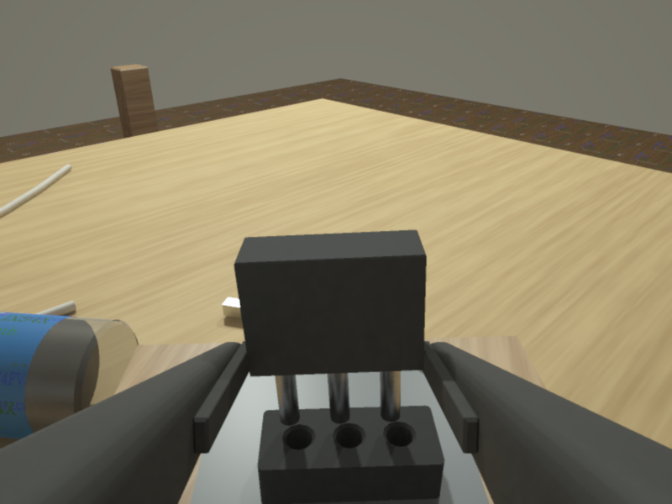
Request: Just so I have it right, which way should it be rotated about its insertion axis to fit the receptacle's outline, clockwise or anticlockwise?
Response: Anticlockwise
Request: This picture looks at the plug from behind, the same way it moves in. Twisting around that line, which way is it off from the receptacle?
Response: Clockwise.
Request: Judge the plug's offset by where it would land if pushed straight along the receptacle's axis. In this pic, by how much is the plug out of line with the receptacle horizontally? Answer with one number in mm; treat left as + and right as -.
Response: +2 mm
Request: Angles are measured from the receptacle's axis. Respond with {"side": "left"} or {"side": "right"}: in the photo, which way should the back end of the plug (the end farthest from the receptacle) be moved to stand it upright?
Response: {"side": "right"}
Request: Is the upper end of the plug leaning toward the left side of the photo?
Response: Yes
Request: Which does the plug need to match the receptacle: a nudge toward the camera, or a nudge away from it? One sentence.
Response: It needs a nudge toward the camera.
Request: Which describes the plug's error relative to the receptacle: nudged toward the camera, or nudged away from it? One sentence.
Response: It's nudged away from the camera.
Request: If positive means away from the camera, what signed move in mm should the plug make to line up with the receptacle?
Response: -2 mm
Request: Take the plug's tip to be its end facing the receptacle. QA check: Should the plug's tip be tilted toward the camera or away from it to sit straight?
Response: The tip should be tilted 2.8° away from the camera.
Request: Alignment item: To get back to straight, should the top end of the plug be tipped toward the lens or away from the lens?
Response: The top end should be tipped 2.8° toward the lens.
